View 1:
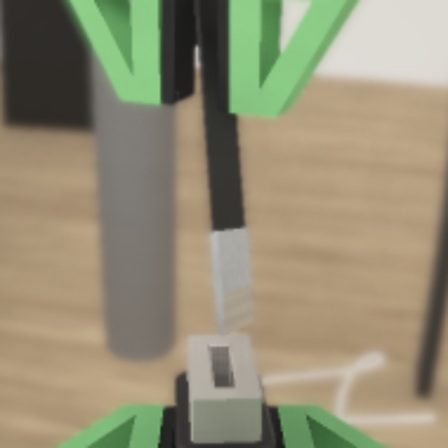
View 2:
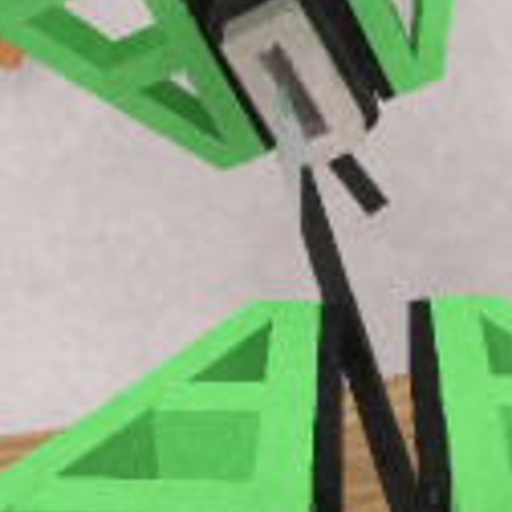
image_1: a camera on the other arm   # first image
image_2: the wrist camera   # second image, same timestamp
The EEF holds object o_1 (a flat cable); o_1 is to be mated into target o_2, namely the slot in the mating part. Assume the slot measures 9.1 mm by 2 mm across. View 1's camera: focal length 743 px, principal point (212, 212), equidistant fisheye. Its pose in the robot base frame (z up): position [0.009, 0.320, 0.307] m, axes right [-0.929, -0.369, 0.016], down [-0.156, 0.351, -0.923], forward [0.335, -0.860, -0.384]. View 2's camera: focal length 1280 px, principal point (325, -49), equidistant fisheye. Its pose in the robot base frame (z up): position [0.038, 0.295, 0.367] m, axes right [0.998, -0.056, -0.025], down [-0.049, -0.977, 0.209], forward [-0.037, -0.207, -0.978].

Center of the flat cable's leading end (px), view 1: (236, 328)
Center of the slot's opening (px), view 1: (222, 364)
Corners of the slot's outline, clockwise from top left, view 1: (209, 344), (228, 343), (235, 386), (215, 386)
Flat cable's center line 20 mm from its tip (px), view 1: (221, 129)
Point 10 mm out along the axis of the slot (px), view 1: (222, 273)
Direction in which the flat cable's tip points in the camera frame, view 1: [0.08, 1.00, 0.00]
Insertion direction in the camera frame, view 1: [0.00, 0.96, 0.29]
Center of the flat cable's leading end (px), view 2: (281, 124)
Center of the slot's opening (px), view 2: (294, 95)
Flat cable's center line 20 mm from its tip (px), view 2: (336, 295)
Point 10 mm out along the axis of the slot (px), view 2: (295, 146)
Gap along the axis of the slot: 3.9 mm
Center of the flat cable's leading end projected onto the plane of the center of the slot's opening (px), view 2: (281, 105)
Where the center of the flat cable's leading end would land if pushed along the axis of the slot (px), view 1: (236, 362)
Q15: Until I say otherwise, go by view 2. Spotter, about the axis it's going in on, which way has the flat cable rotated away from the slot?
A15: Clockwise
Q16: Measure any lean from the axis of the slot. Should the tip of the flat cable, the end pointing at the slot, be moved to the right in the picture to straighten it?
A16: Yes
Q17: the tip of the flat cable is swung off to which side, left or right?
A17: left
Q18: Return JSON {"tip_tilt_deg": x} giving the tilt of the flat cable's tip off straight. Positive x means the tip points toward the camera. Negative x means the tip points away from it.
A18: {"tip_tilt_deg": 13}
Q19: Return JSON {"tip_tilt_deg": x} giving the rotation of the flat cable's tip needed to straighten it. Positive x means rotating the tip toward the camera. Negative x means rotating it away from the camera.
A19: {"tip_tilt_deg": -13}
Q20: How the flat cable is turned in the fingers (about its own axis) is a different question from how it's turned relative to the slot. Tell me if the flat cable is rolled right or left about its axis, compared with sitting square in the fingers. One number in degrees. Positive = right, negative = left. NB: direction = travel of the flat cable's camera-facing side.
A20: 2
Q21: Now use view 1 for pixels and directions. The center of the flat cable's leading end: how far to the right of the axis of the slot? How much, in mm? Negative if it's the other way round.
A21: 1.4
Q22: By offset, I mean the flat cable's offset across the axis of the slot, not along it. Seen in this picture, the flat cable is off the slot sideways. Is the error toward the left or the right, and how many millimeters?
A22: Toward the right, 1.4 mm
